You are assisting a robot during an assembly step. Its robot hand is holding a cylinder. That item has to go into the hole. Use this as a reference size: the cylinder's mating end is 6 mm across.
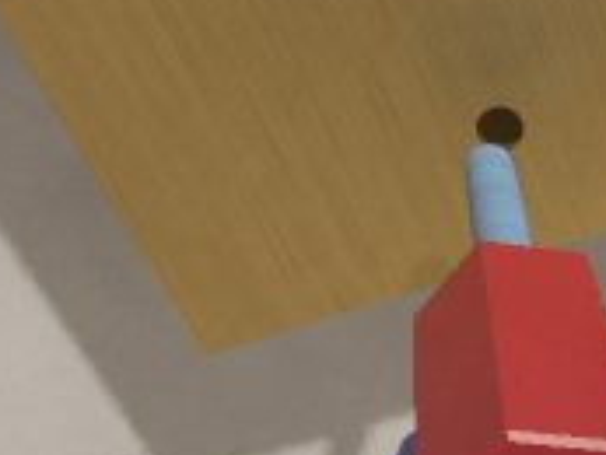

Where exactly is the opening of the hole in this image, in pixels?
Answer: (499, 129)

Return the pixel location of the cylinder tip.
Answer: (488, 168)

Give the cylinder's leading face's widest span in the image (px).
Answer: 50 px

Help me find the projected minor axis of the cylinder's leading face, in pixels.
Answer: 47 px

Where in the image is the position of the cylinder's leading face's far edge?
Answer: (486, 191)

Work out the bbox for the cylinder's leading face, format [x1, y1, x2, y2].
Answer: [463, 144, 513, 191]

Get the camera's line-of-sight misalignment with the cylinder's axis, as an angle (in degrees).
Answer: 20 deg

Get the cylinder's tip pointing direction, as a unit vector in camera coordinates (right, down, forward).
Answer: [-0.10, -0.48, 0.87]

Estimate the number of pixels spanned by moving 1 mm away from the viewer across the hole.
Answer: 7.2

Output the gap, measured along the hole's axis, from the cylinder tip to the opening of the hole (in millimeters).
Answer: 14.3 mm

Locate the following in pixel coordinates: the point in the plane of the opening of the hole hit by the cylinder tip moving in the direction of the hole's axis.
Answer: (492, 121)

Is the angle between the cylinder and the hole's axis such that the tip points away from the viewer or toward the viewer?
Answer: Away

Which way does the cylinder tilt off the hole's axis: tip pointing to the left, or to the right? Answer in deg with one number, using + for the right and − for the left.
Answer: -5

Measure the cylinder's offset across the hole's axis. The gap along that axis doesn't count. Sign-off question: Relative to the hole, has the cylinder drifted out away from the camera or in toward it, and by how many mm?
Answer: In toward the camera, 1.0 mm

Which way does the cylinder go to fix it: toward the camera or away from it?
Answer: Away from the camera, 1.0 mm.
